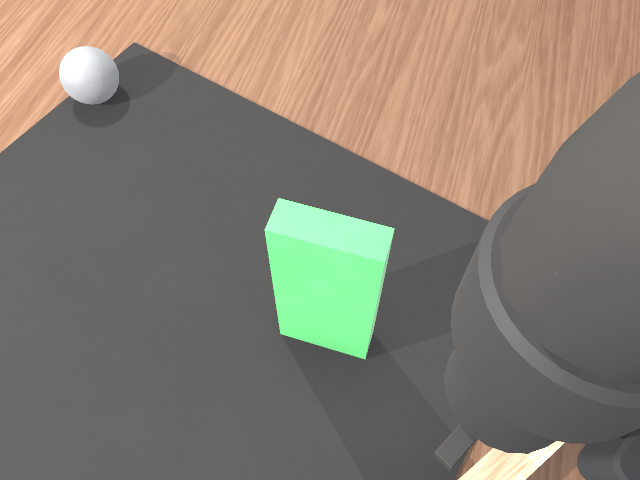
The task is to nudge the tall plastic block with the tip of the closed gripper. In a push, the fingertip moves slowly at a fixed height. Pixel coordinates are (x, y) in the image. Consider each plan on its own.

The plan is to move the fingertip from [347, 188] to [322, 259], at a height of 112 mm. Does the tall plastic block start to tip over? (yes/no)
yes

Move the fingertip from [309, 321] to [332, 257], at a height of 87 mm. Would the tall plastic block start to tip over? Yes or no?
Yes
